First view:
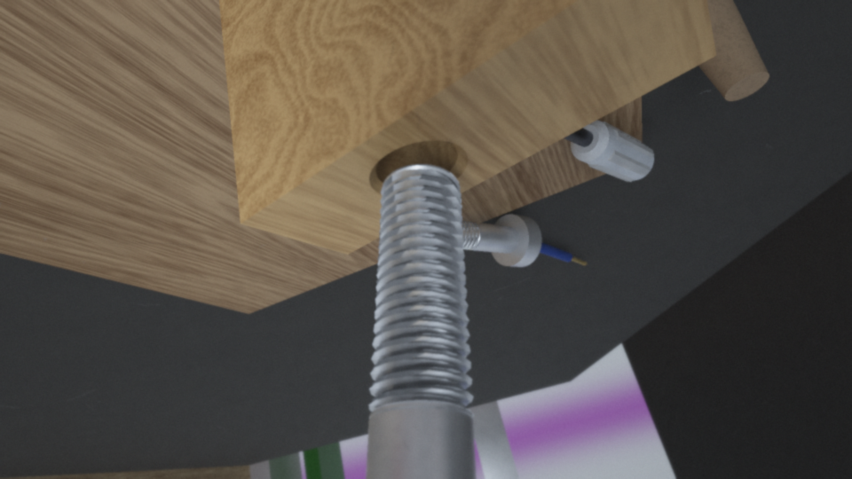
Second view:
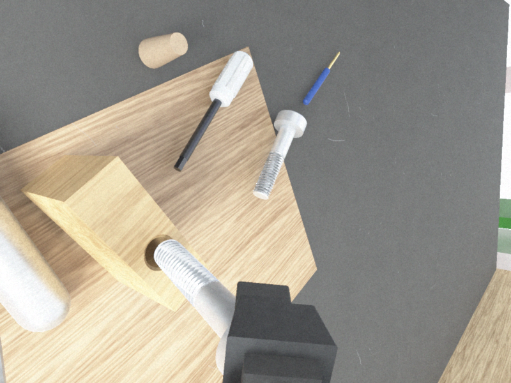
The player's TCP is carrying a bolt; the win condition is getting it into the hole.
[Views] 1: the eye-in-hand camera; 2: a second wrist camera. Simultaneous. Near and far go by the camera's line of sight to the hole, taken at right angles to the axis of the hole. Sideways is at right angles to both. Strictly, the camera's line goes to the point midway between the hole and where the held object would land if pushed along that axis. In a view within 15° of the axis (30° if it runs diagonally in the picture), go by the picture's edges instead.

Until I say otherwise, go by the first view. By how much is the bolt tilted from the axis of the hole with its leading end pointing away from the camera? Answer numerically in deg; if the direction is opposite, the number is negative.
10.8
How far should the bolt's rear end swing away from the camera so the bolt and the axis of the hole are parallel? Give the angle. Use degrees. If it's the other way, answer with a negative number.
10.8
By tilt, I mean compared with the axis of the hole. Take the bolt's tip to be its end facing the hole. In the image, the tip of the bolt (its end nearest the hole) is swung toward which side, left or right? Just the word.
right
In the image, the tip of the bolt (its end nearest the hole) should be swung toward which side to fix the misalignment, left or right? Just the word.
left
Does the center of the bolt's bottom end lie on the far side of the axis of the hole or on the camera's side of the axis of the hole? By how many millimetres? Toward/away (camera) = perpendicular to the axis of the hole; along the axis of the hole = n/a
2.8 mm to the far side
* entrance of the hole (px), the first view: (419, 171)
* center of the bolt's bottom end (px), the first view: (421, 188)
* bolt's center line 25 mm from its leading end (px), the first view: (421, 302)
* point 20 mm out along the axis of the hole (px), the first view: (444, 264)
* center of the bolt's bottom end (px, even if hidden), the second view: (167, 252)
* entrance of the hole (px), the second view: (160, 252)
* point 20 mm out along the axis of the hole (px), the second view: (182, 260)
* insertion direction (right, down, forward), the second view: [-0.73, -0.08, 0.68]
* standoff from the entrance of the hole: 2.1 mm
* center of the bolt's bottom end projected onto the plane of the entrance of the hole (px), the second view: (165, 251)
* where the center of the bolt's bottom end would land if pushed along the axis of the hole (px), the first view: (418, 179)
